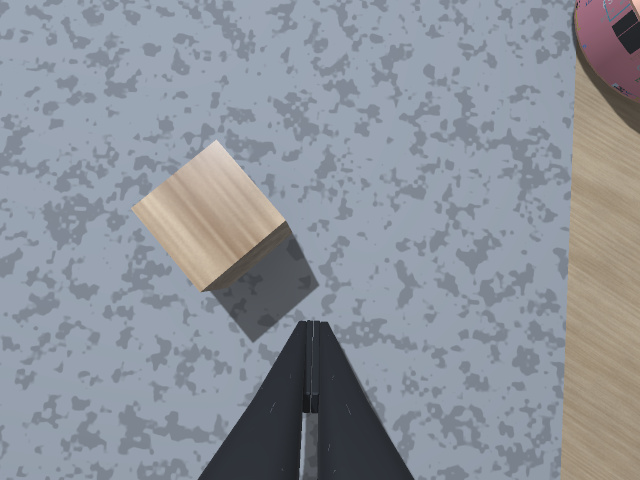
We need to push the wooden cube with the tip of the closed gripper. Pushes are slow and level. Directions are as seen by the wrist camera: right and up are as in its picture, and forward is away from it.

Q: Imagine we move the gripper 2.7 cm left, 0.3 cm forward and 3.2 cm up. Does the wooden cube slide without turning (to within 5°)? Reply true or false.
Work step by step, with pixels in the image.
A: The push goes from [313, 328] to [246, 247].
In the image, it goes mostly up.
The center of mass is at [222, 222]. Projected to the push's height, it's at [226, 224].
The push's line passes through the center of mass.
Pushing up, through the center of mass, slides it with almost no turn.
Answer: true

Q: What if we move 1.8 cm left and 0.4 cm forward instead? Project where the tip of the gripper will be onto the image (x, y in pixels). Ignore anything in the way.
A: [269, 326]

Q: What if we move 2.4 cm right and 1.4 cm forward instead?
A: [369, 320]
